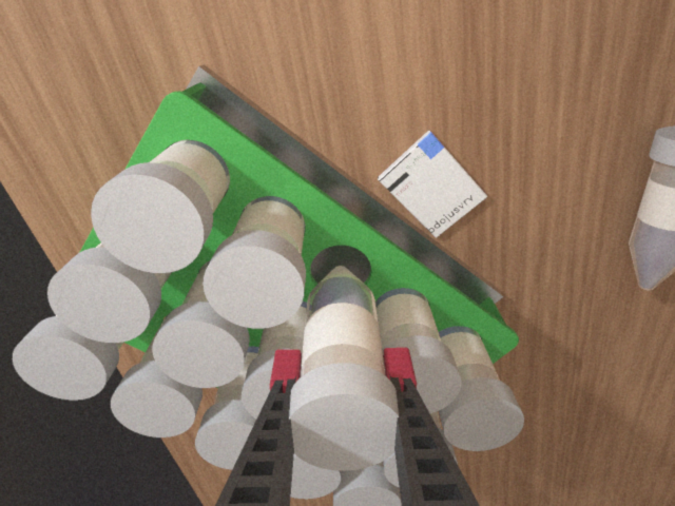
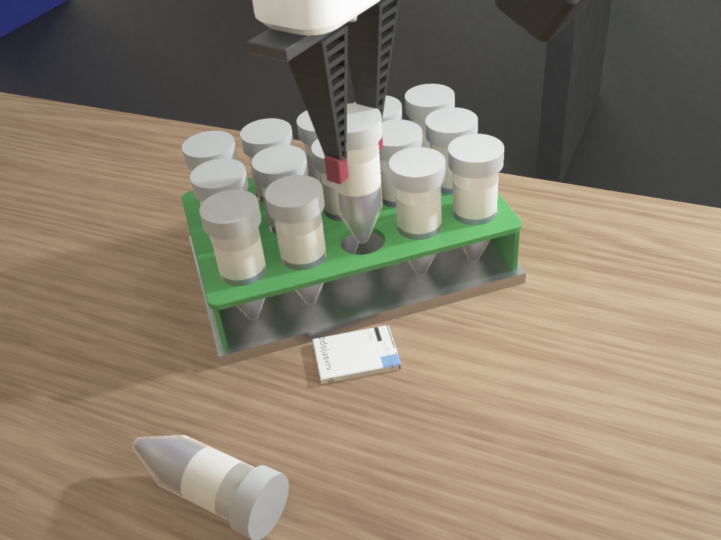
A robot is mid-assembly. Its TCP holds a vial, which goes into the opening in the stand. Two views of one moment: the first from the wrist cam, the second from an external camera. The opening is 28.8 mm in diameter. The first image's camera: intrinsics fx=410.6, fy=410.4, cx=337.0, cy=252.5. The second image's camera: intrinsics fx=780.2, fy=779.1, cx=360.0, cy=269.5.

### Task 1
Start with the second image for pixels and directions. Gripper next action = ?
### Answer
It's lined up and straight, so push it straight in.
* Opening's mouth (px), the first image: (340,272)
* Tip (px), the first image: (340,272)
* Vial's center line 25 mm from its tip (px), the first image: (341,304)
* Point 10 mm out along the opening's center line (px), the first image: (341,284)
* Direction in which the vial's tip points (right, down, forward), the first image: [-0.01, -0.50, 0.87]
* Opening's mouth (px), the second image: (362,240)
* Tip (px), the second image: (362,240)
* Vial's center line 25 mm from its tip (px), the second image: (359,207)
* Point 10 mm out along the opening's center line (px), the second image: (361,227)
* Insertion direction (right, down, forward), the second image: [0.07, 0.77, 0.63]
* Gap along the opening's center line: 0.2 mm
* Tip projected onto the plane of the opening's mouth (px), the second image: (362,240)
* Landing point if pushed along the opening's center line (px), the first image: (340,272)
